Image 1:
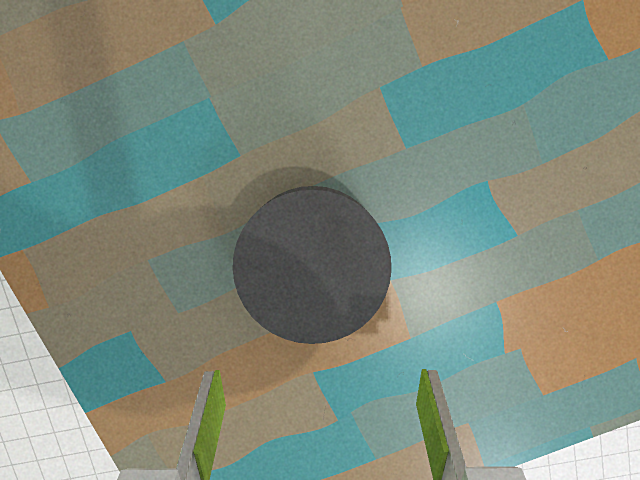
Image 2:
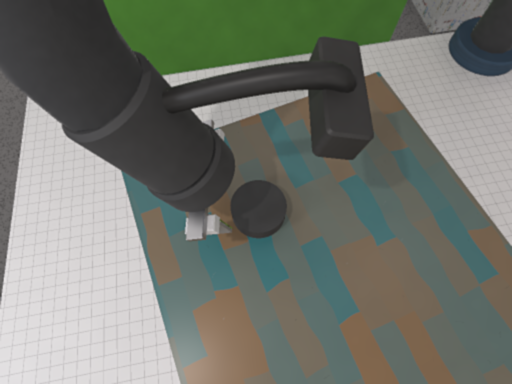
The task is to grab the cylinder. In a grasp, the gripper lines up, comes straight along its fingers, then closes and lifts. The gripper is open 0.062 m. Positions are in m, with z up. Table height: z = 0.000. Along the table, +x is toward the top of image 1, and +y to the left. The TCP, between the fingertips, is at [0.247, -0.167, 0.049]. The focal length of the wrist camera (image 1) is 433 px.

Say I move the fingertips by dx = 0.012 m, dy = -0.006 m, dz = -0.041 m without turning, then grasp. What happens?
A finger hits the cylinder on the way in.

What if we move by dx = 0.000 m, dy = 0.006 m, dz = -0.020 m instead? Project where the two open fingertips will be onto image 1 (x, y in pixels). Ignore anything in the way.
[218, 358] and [389, 357]
